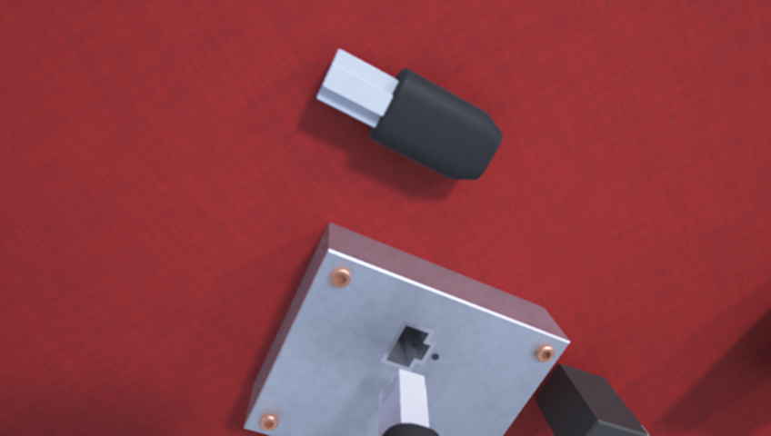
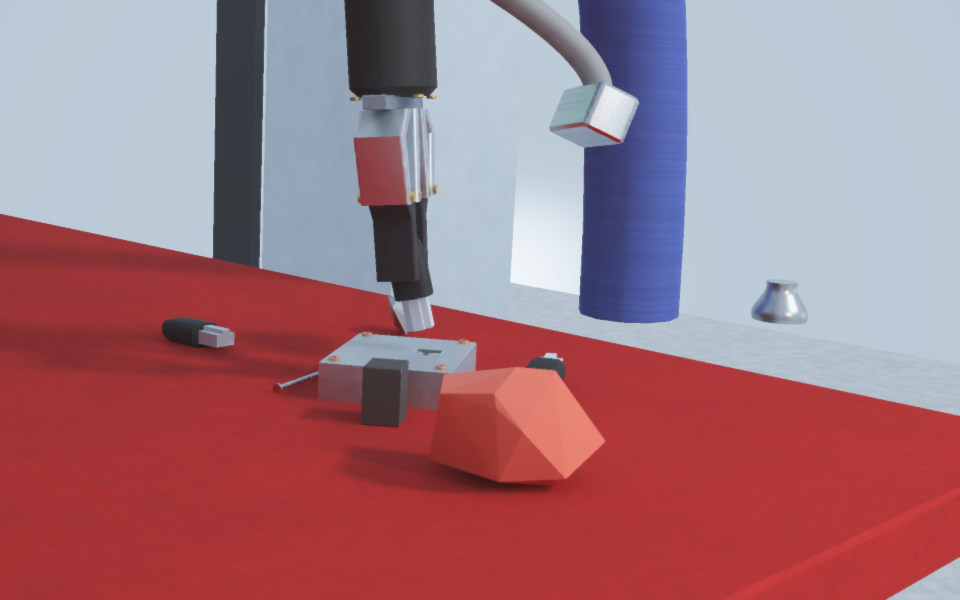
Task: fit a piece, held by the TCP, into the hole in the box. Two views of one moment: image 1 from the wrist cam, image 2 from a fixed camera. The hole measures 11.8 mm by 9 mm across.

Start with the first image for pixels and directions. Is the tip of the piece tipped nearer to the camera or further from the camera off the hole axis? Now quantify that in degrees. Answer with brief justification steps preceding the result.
If it were straight, the piece would be seen about 42° from end-on
It's seen about 55° from end-on
Its back end leans 55 - 42 = 13° further from the camera, so its tip points nearer to the camera
Answer: nearer, 13°

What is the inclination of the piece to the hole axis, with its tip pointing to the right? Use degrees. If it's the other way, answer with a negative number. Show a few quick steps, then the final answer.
Tip at (401, 385)
10 mm back along its center line: (402, 423)
If it were straight, that would be at (406, 416)
The difference has a component of 6.0 px to the left
At about 4.43 px/mm, that's 6.0 / 4.43 = 1.4 mm
Its back end leans asin(1.4 / 10) = 8° that way, so its tip points to the right
Answer: +8

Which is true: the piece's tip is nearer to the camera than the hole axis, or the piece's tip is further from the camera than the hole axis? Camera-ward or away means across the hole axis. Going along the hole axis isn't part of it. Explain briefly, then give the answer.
The first image: tip at (401, 385), hole at (407, 346)
The second image: tip at (421, 328), hole at (429, 351)
Let g be the gap along the axis, d the offset away from the first image's camera, and s the offset to the right in the first image
s ≈ -3.6 mm
In the first image it looks 8.5 mm out along the axis: 0.62 g + 0.79 d + 0.02 s = 8.5
In the second image it looks 10.4 mm out along the axis: 0.98 g - 0.09 d - 0.18 s = 10.4
Solving: g = 10.2 mm, d = 2.8 mm
Answer: further
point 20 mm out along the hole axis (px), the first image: (420, 402)
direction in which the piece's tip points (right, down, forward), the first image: [0.01, -0.58, 0.82]
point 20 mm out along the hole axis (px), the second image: (430, 309)
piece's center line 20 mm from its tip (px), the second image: (412, 287)
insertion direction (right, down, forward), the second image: [-0.05, 0.99, 0.16]
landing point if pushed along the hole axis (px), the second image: (420, 349)
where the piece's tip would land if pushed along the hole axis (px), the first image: (396, 358)

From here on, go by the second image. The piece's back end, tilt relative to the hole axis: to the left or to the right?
left

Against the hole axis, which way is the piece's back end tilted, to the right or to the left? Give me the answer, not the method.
left
